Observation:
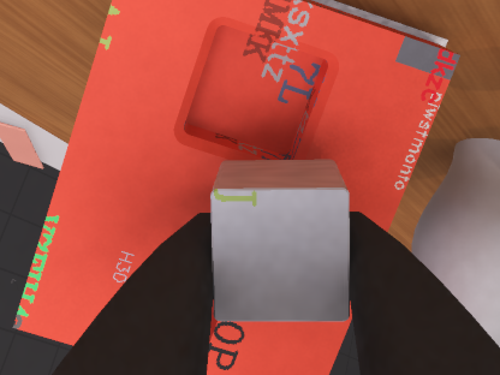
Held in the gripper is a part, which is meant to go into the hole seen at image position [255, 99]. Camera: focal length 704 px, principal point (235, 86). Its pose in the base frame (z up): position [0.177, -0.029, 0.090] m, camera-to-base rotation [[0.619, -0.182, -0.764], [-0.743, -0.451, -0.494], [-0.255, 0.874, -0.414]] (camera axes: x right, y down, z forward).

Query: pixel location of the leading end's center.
(278, 216)
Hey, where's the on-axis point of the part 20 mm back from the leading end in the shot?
(280, 246)
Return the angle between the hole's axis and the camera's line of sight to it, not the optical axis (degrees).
13 degrees
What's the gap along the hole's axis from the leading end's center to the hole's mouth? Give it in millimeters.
Hard to tell when looking along the axis: about 0 to 11 mm. A side view would help.
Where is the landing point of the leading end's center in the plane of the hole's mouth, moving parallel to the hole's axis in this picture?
(277, 207)
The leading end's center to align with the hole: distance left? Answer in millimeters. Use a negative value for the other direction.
0
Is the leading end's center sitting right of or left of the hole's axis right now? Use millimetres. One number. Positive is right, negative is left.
0
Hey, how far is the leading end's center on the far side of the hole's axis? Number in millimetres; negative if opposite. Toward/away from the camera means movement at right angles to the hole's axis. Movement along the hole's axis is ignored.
+25
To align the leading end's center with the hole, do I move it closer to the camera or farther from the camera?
Closer
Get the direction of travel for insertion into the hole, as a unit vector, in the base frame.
[-0.72, -0.38, -0.59]
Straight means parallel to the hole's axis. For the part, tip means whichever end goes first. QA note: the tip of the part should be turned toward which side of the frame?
Left
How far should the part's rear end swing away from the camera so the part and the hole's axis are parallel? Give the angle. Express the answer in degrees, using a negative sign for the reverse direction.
+7
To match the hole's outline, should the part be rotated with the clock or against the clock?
with
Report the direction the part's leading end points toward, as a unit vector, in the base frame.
[-0.71, -0.48, -0.51]
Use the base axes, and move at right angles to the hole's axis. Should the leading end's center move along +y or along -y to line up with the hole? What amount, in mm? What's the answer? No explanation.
+y, 17 mm
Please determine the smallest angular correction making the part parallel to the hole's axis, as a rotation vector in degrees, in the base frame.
[5, -3, -4]
